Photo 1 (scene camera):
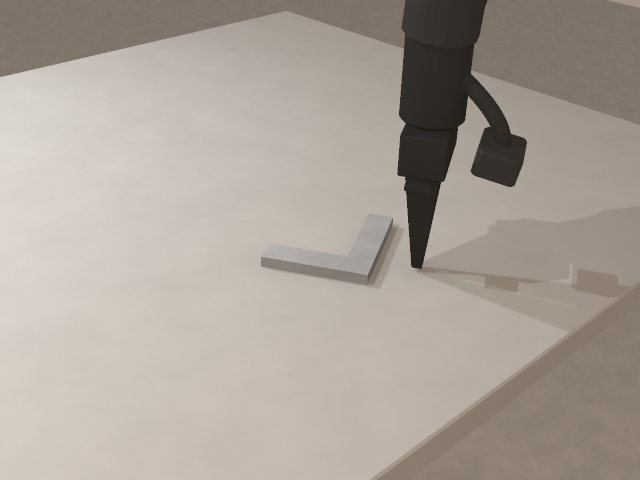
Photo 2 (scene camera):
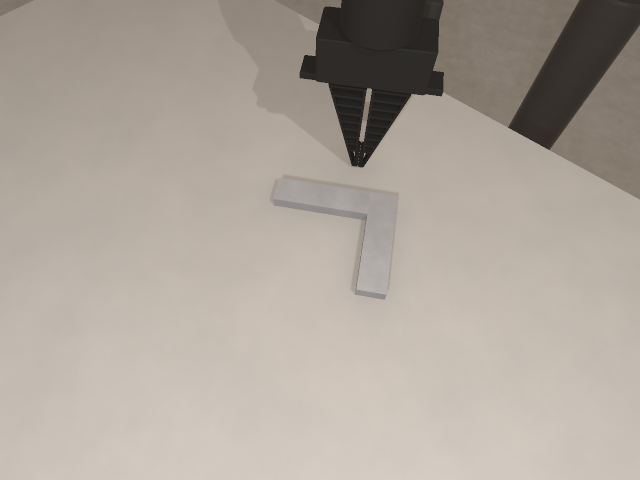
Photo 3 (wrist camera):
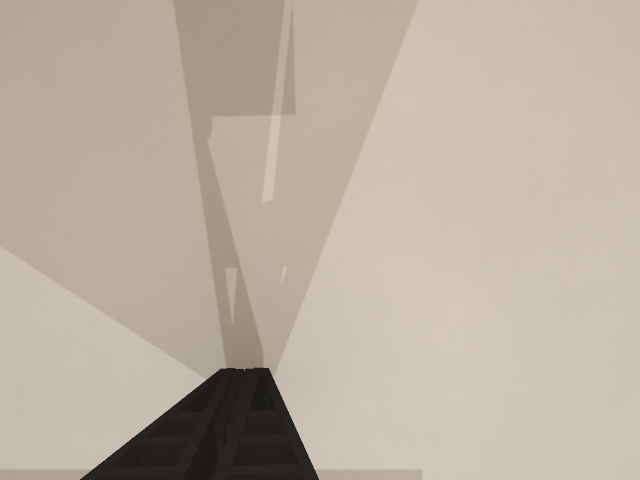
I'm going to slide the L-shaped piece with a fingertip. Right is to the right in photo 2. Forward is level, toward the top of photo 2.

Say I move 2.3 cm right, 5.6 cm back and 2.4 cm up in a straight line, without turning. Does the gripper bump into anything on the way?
No.
